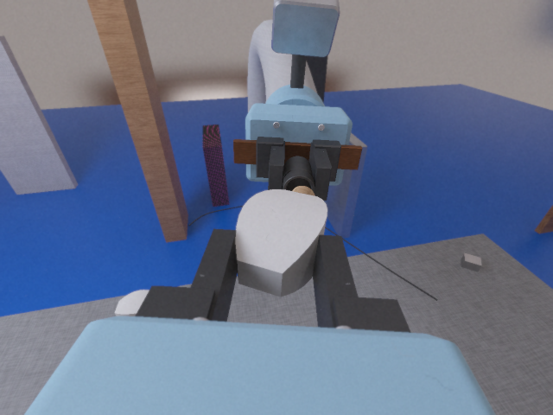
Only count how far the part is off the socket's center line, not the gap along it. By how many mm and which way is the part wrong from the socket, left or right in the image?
3 mm right
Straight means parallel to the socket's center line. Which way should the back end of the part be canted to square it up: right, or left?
It should be canted right.
